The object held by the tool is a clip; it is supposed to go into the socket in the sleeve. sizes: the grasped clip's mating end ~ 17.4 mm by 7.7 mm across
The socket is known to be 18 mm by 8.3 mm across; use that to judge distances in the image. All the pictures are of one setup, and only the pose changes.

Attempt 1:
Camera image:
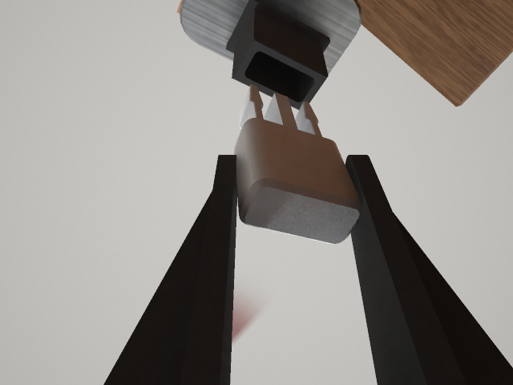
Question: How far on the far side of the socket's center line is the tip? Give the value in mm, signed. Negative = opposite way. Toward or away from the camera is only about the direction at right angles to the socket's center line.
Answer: +1

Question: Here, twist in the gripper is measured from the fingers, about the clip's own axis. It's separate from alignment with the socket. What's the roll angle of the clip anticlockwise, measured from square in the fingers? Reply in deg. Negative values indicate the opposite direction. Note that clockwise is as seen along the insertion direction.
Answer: -21
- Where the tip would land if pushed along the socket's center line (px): [273, 82]

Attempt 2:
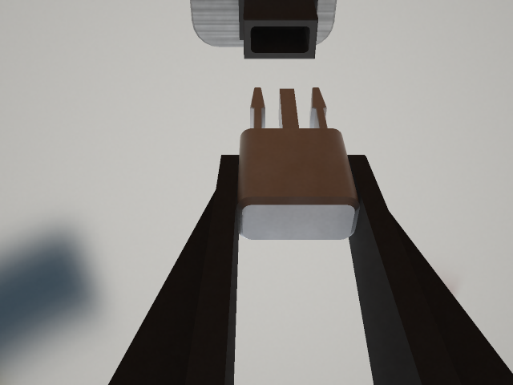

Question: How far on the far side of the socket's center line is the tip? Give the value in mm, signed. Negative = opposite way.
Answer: 0

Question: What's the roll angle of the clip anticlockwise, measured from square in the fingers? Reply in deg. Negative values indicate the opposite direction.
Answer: 0
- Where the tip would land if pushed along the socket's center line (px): [280, 39]

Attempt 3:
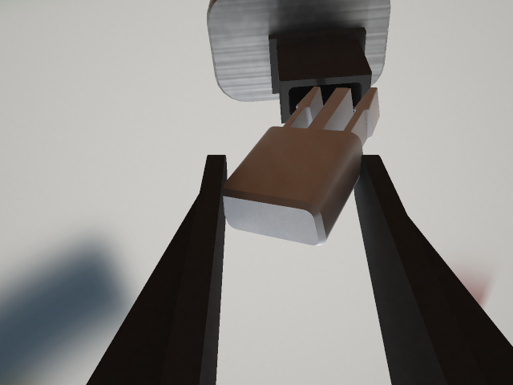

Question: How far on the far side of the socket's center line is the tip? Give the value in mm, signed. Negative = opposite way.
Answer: -1

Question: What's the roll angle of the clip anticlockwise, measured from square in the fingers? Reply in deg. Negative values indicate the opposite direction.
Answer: +16
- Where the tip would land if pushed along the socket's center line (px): [342, 90]

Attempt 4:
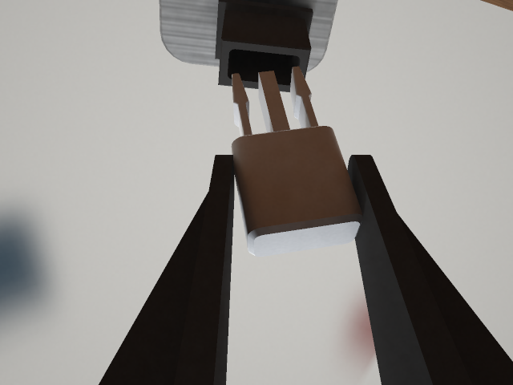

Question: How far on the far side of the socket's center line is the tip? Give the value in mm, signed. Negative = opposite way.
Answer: -2

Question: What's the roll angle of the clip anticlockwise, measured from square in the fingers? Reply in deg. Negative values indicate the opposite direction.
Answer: 0
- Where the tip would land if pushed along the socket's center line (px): [264, 61]

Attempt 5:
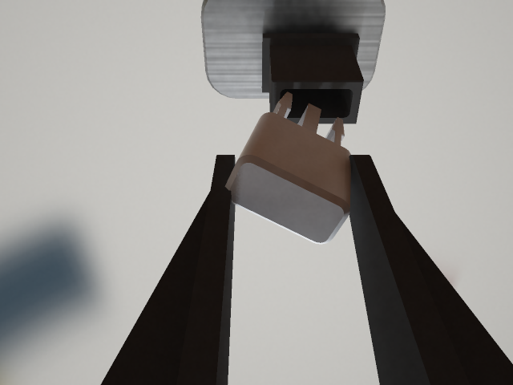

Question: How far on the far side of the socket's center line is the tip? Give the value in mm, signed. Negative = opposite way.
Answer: +2

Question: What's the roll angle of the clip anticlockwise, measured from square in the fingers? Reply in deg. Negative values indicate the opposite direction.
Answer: -24
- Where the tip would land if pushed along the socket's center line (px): [307, 113]

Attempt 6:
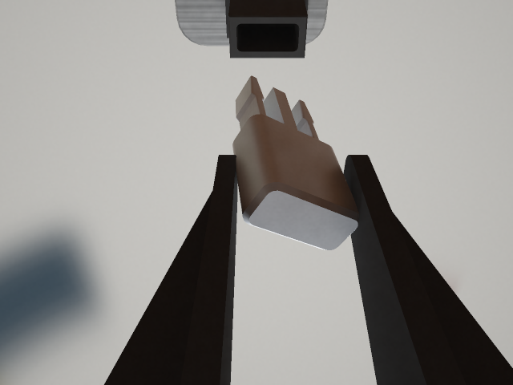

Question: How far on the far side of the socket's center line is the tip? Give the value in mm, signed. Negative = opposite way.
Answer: +3

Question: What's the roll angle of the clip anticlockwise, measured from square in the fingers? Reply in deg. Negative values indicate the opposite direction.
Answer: -31
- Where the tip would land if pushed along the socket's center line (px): [267, 48]

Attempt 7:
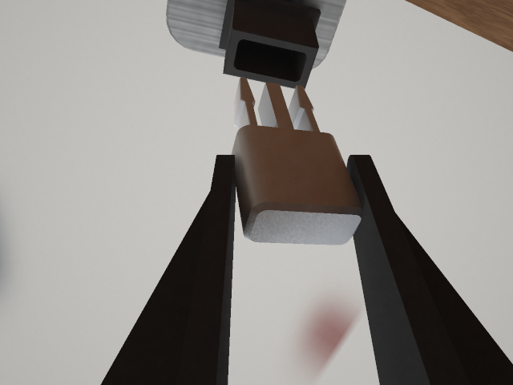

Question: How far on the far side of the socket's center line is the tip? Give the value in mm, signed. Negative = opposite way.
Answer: +3

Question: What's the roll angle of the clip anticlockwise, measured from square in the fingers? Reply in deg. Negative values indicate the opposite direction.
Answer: -14
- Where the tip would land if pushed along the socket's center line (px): [267, 72]

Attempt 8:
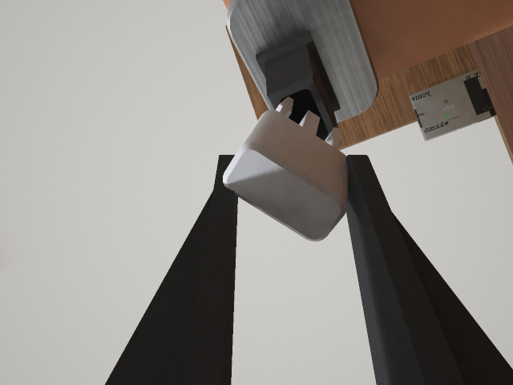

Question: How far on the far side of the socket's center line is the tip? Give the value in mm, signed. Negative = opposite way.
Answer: -2

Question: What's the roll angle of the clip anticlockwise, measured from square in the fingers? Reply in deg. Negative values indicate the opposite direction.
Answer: -31
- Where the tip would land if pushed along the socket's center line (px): [304, 113]
